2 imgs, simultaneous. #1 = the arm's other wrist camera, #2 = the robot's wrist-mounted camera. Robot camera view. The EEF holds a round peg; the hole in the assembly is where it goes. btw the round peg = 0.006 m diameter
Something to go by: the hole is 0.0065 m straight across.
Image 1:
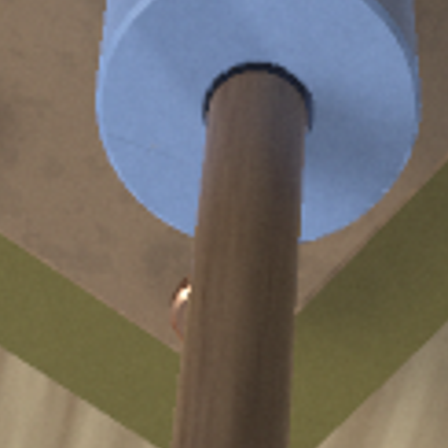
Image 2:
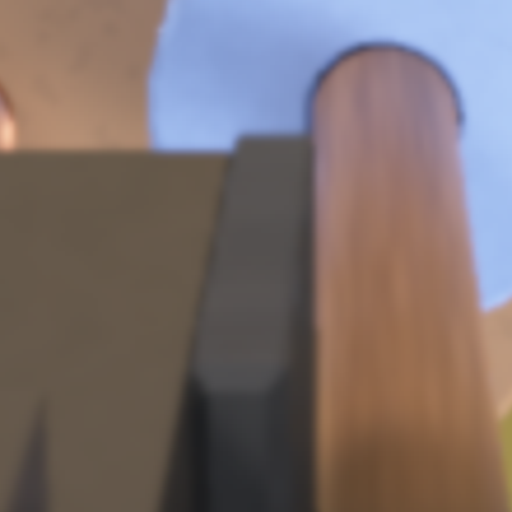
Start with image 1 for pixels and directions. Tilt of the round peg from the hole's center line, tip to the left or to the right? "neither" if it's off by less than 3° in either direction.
neither
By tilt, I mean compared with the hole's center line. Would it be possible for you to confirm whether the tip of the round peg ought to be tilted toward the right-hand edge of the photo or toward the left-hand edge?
It ought to be tilted toward the left-hand edge.
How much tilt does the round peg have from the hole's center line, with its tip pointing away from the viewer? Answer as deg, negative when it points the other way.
-1
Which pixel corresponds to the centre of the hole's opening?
(258, 112)
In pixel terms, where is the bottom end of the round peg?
(257, 116)
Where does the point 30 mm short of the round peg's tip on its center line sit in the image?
(232, 418)
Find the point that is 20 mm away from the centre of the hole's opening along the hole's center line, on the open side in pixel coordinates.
(255, 296)
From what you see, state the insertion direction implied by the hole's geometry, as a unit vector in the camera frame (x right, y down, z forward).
[0.01, -0.68, 0.74]
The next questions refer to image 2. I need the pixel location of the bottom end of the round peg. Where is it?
(384, 117)
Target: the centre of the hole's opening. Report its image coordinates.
(383, 118)
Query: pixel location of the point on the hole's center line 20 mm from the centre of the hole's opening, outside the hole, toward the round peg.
(375, 290)
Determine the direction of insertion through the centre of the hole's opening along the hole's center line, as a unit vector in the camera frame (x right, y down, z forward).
[0.00, -0.38, 0.93]
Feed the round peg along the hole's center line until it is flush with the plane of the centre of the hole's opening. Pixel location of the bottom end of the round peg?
(384, 115)
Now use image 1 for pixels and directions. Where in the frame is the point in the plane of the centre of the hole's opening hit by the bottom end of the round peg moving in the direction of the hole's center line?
(257, 113)
